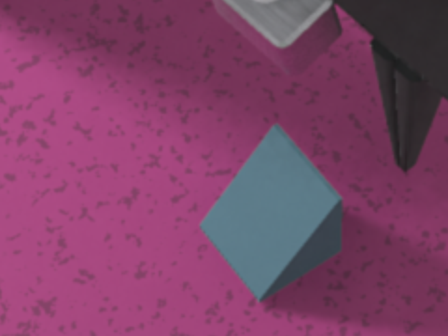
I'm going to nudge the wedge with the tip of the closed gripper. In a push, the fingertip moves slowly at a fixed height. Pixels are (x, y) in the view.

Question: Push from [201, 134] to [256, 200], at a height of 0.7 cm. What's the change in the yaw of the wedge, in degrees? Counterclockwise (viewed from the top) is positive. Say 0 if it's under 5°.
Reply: 0
